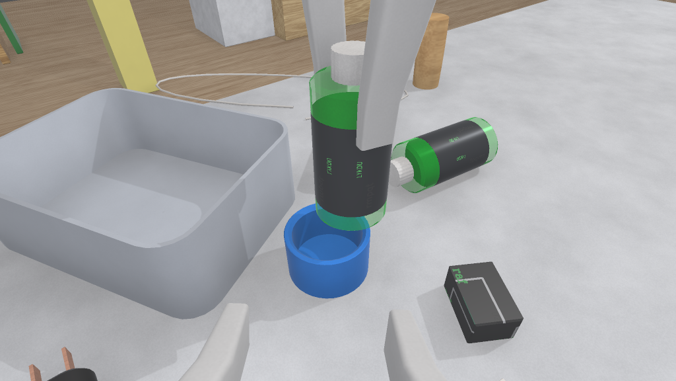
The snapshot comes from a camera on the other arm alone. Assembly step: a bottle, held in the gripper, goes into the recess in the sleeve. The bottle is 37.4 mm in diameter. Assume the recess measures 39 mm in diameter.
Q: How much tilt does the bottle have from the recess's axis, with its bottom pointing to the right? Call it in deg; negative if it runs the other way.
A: 0
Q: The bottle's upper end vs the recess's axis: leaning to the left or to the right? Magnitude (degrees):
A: 0 degrees
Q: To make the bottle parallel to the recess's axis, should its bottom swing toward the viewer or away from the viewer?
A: away
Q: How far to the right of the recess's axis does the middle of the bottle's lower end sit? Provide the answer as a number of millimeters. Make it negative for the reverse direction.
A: 13
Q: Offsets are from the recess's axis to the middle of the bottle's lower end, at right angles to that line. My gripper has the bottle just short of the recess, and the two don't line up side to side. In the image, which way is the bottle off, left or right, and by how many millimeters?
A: Right, 13 mm
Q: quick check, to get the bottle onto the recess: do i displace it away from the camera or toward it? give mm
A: toward the camera, 5 mm
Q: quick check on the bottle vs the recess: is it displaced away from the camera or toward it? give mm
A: away from the camera, 5 mm
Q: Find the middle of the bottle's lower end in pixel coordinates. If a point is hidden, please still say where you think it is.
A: [350, 209]
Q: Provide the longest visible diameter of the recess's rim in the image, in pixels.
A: 71
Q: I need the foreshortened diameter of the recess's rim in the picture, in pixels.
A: 51
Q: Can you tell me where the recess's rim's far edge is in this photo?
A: [327, 206]
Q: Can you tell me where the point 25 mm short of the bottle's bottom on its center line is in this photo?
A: [351, 170]
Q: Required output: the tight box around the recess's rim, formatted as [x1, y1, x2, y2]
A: [291, 206, 362, 257]
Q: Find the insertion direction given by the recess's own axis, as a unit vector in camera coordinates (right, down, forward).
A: [0.01, 0.77, 0.64]
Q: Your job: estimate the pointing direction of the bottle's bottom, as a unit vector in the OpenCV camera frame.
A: [0.00, 0.79, 0.61]
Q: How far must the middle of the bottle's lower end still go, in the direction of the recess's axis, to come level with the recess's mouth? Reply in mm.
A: 11 mm
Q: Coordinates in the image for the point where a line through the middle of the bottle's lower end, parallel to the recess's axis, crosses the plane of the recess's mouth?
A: [350, 223]
